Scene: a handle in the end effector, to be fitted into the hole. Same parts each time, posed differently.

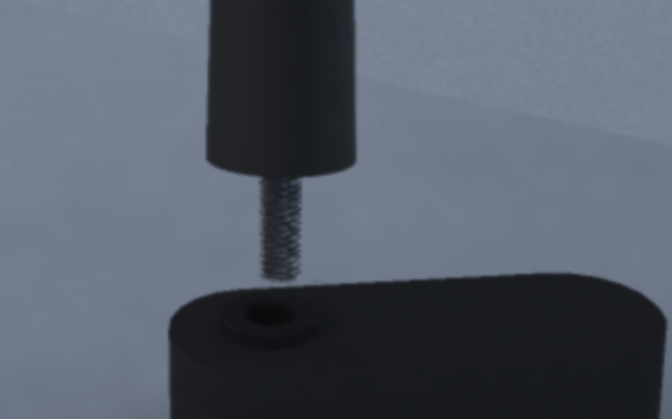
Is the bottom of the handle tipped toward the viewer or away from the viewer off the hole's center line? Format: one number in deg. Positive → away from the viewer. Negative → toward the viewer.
-6
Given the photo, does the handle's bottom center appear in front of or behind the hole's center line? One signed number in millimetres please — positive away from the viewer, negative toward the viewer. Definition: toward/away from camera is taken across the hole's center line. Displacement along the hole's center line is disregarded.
-0.6
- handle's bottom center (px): x=279, y=275
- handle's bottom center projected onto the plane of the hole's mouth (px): x=279, y=314
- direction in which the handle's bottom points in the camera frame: [0.00, 0.99, 0.15]

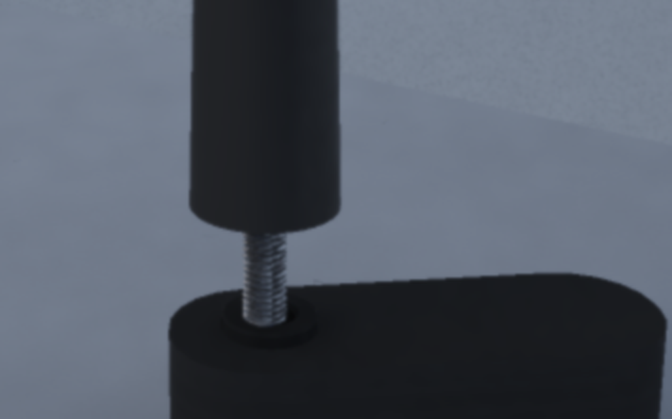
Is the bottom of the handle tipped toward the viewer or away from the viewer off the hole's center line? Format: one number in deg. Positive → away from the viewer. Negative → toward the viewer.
0
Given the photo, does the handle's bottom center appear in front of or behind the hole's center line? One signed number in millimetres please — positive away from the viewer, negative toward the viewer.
-1.8
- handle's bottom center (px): x=264, y=316
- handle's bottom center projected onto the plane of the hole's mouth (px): x=264, y=317
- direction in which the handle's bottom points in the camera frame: [0.02, 0.97, 0.25]

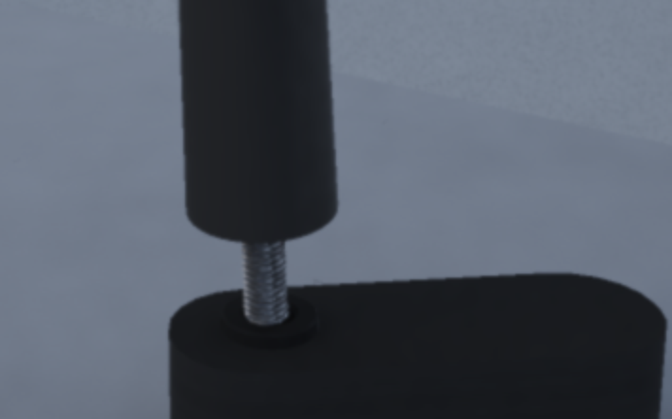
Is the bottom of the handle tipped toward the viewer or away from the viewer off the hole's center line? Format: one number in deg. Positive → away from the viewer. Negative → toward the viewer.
5
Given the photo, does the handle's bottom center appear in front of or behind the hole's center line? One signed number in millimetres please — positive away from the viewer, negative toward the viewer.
-1.6
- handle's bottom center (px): x=266, y=314
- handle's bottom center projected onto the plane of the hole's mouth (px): x=266, y=317
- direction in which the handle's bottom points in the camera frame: [0.07, 0.94, 0.33]

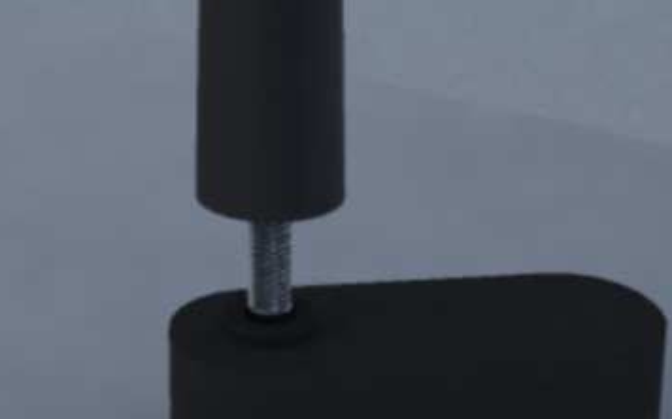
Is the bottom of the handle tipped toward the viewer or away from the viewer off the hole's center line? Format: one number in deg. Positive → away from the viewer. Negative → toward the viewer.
0
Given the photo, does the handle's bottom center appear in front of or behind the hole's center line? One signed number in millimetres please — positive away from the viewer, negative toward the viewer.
0.0
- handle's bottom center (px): x=269, y=305
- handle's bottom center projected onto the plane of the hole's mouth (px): x=269, y=311
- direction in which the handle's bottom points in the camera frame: [0.02, 0.97, 0.25]

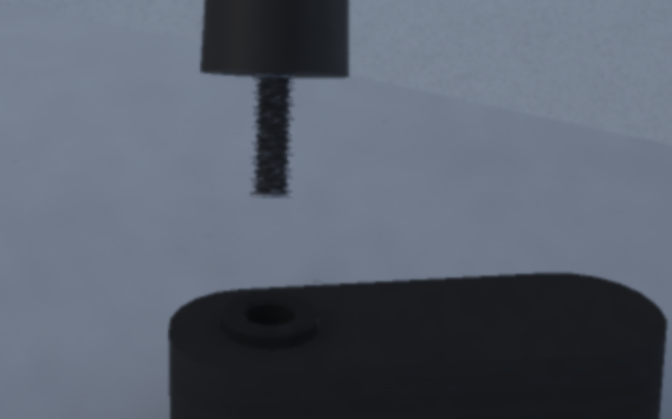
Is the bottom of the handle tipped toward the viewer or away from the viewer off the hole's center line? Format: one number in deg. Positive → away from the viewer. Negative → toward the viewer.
-20
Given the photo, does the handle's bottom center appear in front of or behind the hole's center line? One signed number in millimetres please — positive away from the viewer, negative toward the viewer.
0.0
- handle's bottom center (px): x=270, y=197
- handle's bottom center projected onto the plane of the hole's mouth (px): x=270, y=311
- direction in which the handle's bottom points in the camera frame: [-0.04, 1.00, -0.09]

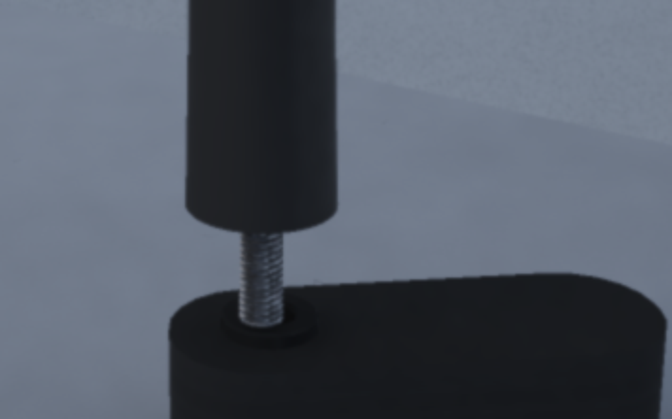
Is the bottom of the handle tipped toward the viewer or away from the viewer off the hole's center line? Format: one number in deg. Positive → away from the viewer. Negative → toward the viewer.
0
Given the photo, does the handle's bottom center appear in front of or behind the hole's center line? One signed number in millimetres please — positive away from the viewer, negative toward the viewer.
-3.1
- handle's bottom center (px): x=261, y=317
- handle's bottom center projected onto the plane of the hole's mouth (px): x=261, y=322
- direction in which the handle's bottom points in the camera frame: [0.02, 0.97, 0.25]

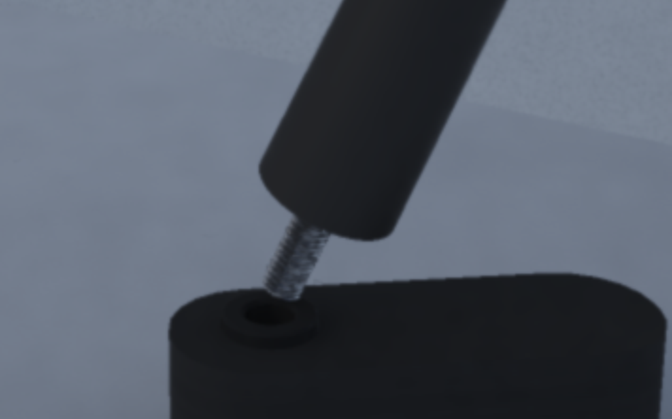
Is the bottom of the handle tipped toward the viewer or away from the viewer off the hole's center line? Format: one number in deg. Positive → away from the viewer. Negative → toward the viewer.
8
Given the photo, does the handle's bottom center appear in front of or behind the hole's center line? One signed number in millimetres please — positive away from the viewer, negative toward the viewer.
4.9
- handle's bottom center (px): x=280, y=287
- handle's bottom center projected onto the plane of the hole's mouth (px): x=280, y=295
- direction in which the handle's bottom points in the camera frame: [-0.35, 0.85, 0.39]

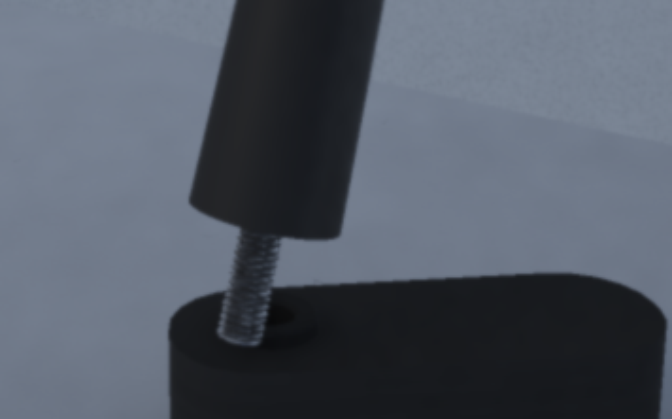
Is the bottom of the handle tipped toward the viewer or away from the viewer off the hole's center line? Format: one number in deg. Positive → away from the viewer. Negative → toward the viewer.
-10
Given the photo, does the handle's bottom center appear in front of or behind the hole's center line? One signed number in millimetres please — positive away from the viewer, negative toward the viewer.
-9.3
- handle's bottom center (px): x=238, y=337
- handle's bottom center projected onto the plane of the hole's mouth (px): x=238, y=343
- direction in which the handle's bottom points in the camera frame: [-0.20, 0.98, 0.08]
